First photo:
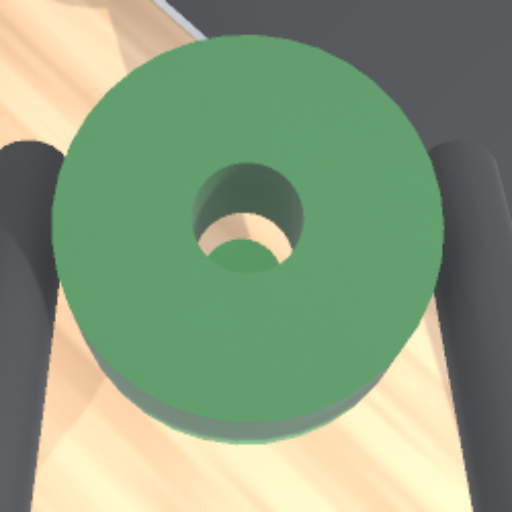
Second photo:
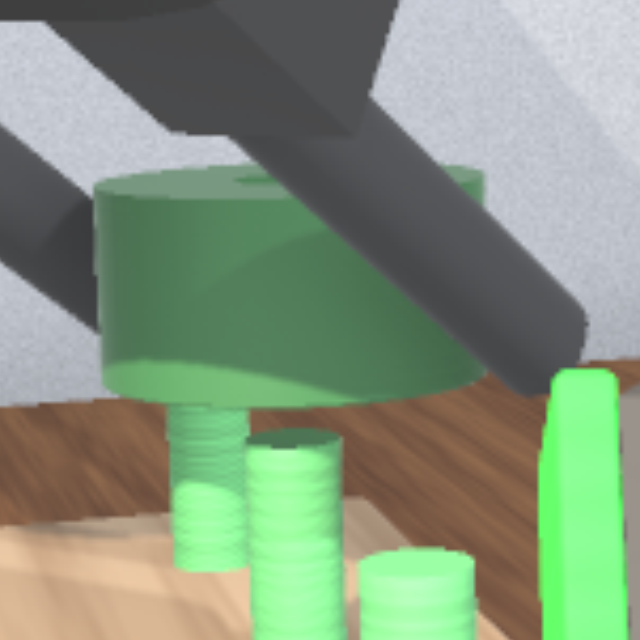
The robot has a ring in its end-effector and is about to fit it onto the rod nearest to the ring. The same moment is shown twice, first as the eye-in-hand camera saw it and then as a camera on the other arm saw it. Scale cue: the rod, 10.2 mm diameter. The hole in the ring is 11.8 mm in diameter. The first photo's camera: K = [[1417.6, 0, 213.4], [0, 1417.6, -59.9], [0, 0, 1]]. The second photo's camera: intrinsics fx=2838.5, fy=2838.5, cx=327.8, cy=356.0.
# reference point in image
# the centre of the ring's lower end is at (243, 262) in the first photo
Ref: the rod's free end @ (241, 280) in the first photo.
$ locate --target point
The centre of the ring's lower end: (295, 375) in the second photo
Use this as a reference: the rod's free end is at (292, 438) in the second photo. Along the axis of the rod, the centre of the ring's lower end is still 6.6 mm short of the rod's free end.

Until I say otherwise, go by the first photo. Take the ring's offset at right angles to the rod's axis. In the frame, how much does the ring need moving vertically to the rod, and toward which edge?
1 mm, toward the bottom edge
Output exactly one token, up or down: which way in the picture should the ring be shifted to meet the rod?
down
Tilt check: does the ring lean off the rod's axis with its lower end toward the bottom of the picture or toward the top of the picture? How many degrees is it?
down, 1°
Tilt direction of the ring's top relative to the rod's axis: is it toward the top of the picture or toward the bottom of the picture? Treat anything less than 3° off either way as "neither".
neither
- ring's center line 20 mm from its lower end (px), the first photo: (247, 219)
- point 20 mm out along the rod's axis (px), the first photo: (247, 245)
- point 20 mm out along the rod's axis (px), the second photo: (285, 251)
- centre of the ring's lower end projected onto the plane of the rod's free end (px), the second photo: (297, 436)
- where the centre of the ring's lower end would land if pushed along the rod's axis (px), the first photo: (242, 272)
